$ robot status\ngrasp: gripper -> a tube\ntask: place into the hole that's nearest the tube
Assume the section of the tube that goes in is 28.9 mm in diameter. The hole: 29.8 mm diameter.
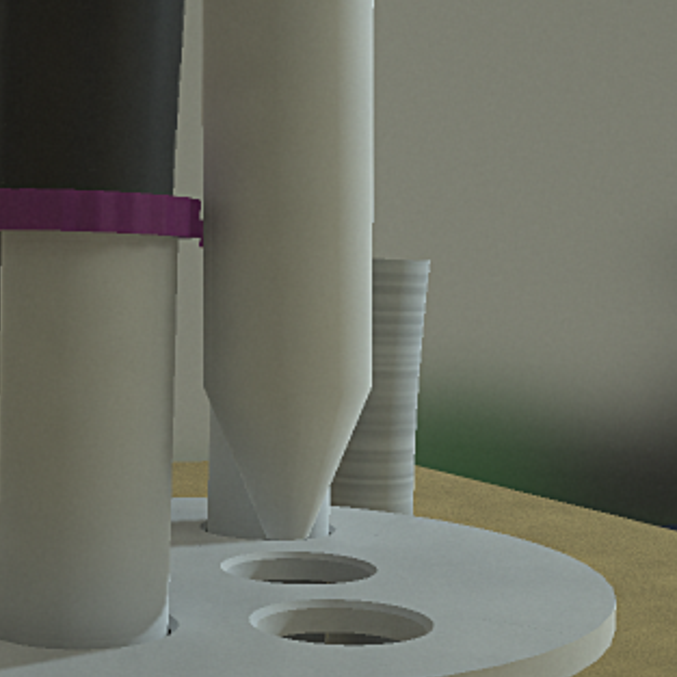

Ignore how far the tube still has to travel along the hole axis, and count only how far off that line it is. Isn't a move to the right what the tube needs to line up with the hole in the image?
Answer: Yes
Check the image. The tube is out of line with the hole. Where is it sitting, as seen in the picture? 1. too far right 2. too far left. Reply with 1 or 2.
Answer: 2
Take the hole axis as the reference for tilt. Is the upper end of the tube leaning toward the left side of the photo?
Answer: Yes
